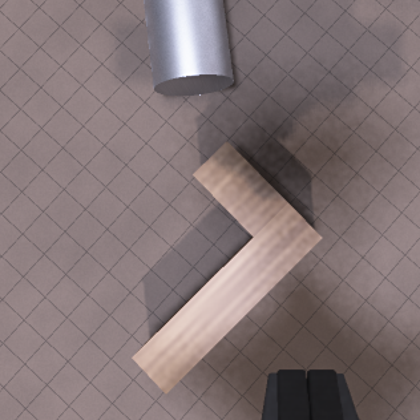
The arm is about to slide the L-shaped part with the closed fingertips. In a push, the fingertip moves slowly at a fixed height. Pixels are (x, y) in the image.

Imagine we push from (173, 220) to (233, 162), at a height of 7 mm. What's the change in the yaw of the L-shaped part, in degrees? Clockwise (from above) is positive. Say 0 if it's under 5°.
25
